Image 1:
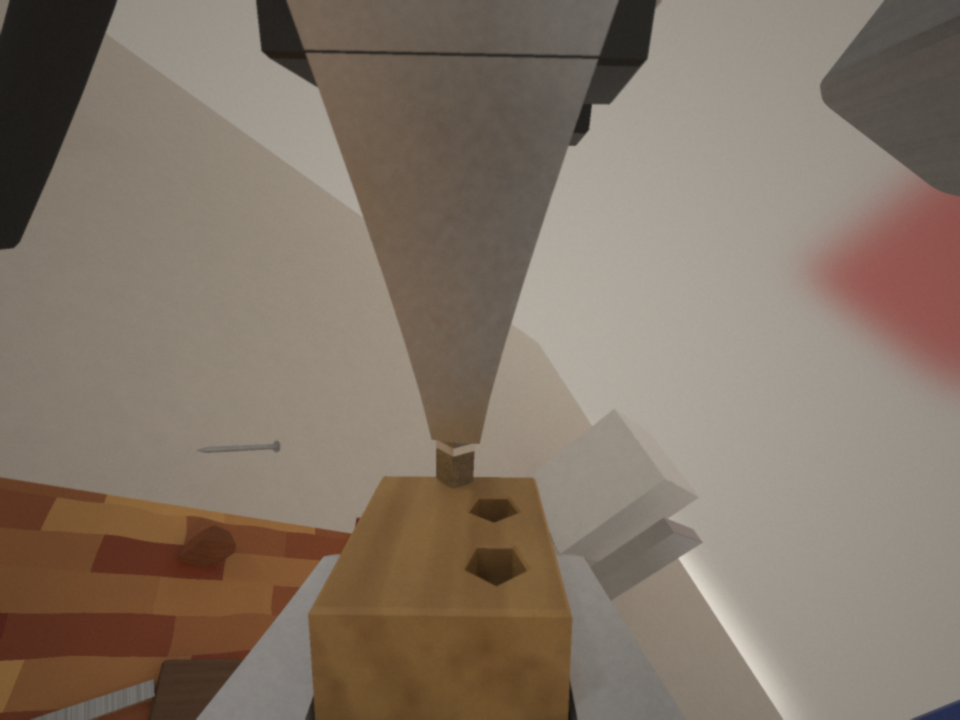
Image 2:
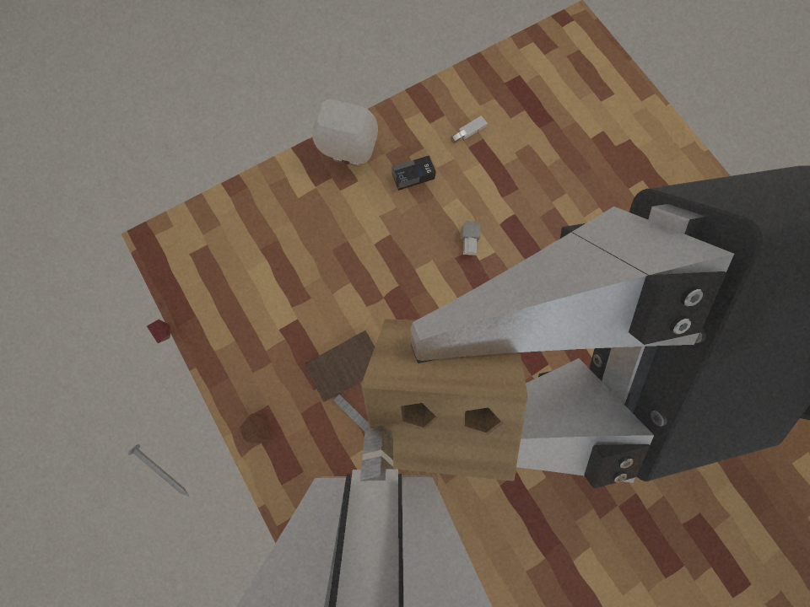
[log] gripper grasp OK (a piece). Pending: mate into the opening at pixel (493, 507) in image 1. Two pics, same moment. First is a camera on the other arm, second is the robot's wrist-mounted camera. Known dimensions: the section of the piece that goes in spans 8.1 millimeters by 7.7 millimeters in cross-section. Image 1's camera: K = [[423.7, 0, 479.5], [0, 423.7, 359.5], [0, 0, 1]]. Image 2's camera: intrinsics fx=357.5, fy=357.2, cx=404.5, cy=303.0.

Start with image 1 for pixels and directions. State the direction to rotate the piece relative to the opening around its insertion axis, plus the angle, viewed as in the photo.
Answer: counterclockwise, 4.5°
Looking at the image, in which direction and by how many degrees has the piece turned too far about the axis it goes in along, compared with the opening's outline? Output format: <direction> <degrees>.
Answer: clockwise 4.5
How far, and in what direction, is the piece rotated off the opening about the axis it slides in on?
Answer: 4.5 degrees clockwise
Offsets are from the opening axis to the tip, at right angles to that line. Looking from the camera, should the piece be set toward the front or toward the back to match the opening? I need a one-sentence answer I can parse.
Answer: It should be set toward the front.
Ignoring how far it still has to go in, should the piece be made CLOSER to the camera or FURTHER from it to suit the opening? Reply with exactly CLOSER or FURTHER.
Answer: CLOSER
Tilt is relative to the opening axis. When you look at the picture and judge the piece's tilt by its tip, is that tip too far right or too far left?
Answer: The tip is too far left.
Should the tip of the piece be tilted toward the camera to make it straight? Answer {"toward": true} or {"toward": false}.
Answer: {"toward": true}
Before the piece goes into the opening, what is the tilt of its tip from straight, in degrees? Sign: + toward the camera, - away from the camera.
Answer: -10.2°
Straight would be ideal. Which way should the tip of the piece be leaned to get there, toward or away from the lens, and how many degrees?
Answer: Toward the lens, 10.2°
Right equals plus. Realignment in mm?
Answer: 8 mm
